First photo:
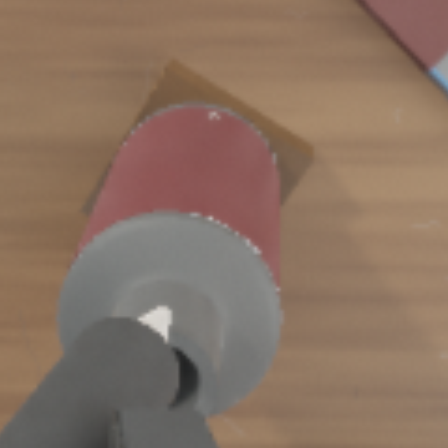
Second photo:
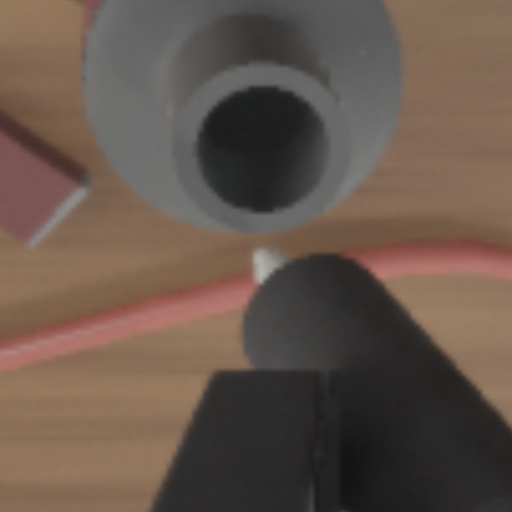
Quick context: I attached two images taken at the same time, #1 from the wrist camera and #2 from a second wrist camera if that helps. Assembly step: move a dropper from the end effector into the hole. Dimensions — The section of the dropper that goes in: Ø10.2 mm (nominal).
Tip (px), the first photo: (163, 313)
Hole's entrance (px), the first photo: (155, 385)
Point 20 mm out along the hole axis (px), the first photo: (142, 447)
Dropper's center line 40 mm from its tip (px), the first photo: (76, 438)
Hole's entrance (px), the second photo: (263, 150)
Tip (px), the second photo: (263, 256)
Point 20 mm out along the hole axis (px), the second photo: (280, 218)
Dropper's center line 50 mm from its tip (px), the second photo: (421, 462)
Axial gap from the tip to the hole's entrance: 0.3 mm
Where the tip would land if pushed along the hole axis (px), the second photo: (262, 254)
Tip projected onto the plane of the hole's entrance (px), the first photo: (163, 312)
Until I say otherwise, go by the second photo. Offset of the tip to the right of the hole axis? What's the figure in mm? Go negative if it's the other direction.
-2.6
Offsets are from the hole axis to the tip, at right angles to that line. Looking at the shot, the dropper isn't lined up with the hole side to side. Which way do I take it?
Right
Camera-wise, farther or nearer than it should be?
Farther
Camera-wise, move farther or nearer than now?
Nearer
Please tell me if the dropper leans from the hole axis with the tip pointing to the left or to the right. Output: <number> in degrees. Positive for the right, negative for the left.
-10
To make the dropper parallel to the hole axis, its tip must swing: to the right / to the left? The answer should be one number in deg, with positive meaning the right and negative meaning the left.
10
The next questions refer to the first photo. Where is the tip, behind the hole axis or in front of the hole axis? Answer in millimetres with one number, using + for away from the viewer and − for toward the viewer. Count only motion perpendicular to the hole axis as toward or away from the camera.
-11.8
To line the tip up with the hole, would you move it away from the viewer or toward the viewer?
Away
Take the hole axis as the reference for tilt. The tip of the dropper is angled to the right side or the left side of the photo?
It is angled to the right side.
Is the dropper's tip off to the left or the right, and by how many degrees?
The right, 10°
